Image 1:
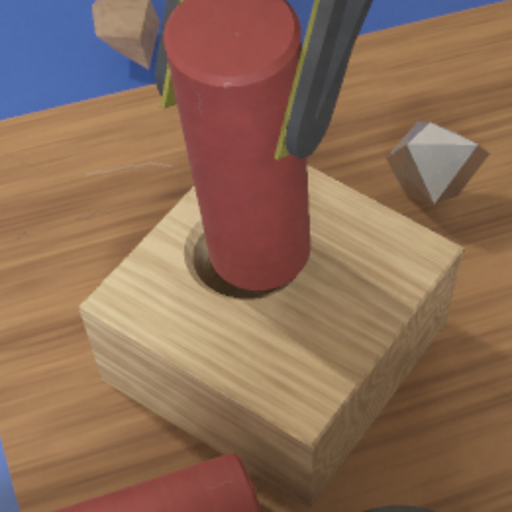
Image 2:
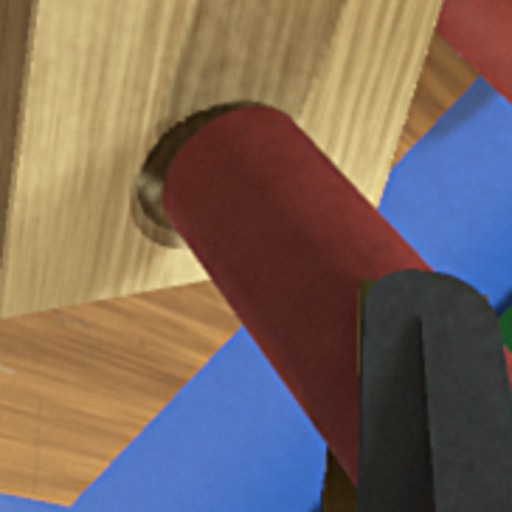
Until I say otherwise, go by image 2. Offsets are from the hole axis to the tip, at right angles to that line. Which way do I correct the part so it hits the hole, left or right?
left
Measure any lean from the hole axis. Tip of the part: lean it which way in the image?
Right
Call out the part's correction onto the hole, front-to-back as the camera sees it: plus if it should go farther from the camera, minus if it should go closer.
+3.8 mm
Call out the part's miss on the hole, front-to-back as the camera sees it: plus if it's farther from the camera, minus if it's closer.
-3.8 mm
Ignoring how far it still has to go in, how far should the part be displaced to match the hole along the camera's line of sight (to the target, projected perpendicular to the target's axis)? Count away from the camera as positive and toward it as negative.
+3.8 mm
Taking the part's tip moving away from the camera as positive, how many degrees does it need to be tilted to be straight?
3°
